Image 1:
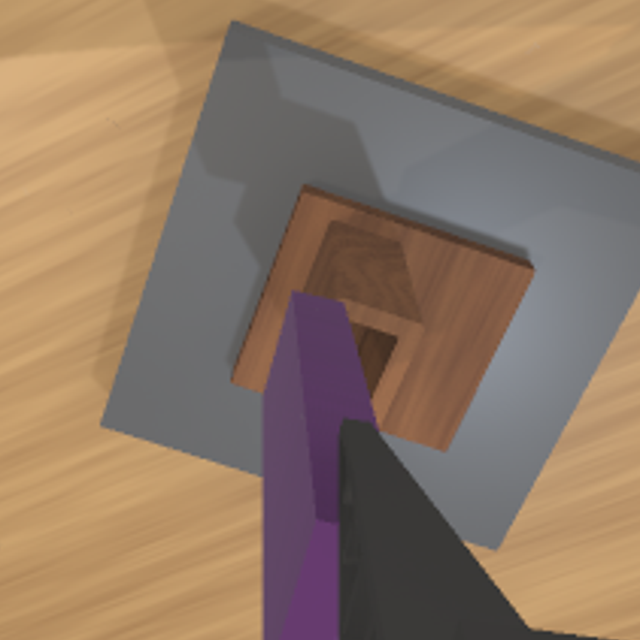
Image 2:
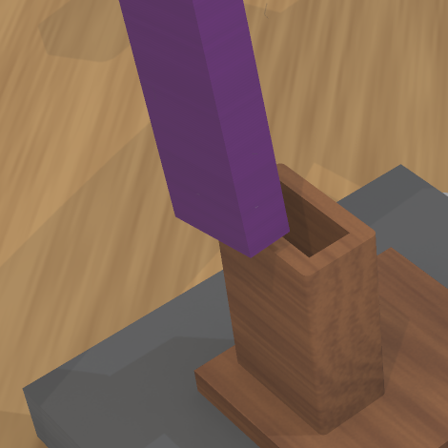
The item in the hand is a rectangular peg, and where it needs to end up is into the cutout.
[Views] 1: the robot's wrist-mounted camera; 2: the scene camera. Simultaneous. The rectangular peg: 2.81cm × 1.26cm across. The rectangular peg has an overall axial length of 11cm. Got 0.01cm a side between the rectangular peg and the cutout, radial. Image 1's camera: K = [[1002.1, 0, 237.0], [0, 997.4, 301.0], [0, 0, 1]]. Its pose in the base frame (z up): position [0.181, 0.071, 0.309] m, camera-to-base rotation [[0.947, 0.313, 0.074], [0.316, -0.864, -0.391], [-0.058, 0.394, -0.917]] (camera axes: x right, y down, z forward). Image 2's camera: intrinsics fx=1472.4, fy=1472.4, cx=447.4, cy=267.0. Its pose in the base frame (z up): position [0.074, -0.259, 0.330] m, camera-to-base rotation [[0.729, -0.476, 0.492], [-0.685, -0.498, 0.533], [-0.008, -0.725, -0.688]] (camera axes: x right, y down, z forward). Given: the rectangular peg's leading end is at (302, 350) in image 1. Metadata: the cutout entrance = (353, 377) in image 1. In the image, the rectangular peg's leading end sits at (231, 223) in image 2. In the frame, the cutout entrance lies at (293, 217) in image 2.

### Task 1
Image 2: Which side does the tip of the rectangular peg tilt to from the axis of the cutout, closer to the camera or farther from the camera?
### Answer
closer

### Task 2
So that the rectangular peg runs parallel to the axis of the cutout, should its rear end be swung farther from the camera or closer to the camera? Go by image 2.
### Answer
closer

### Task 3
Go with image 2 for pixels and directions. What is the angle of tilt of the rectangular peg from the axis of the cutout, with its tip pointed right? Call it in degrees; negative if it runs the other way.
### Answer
4

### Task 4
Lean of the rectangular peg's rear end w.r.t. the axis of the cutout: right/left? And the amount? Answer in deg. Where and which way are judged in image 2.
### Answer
4 deg left

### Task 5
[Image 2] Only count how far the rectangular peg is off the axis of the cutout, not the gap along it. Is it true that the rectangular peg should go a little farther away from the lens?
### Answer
Yes

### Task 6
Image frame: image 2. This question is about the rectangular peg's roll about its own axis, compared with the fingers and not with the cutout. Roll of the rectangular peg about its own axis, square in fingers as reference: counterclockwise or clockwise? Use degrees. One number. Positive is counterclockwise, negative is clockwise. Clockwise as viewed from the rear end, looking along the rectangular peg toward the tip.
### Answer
-4

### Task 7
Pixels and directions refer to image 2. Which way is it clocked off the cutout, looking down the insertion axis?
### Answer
Counterclockwise

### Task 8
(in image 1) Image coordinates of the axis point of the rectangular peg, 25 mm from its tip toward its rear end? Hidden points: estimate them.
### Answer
(307, 388)

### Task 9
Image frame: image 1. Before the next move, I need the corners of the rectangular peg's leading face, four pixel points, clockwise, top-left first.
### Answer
(292, 289), (344, 302), (312, 409), (262, 396)

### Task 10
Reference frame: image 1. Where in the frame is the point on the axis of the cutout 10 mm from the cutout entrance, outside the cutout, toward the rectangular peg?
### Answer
(355, 397)

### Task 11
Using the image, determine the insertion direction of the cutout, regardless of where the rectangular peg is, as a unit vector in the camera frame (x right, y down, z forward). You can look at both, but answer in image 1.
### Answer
[0.06, -0.39, 0.92]

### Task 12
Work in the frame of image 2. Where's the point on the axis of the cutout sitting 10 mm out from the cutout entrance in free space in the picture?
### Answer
(289, 186)

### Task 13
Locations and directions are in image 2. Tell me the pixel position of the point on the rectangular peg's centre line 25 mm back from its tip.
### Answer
(211, 138)

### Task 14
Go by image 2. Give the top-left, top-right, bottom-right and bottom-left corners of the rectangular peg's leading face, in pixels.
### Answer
(175, 216), (214, 191), (289, 231), (250, 258)

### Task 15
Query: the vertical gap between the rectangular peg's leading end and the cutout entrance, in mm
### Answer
4.0

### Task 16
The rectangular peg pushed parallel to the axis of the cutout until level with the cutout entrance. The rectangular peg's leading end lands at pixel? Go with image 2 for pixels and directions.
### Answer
(233, 236)

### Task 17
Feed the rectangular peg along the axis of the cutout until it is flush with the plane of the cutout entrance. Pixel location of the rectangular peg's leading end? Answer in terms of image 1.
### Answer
(302, 343)

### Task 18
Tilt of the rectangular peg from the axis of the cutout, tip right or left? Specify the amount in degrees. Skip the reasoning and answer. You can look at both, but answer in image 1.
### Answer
3 deg left

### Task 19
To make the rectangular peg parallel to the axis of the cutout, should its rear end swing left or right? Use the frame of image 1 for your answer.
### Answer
left
